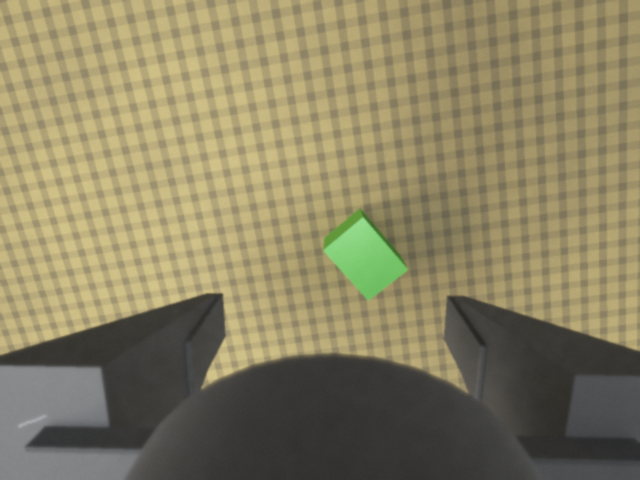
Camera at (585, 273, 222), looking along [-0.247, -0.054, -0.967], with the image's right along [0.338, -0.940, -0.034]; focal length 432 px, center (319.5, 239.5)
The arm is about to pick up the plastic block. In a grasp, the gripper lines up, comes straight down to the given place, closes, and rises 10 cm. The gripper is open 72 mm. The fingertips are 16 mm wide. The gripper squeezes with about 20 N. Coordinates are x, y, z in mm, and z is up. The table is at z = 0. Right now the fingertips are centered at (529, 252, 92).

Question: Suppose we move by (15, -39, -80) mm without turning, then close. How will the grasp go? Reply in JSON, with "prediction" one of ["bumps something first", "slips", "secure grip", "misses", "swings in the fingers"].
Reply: {"prediction": "bumps something first"}

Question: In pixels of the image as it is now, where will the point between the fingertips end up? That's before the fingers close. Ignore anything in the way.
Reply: (417, 248)

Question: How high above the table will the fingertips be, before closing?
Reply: 12 mm
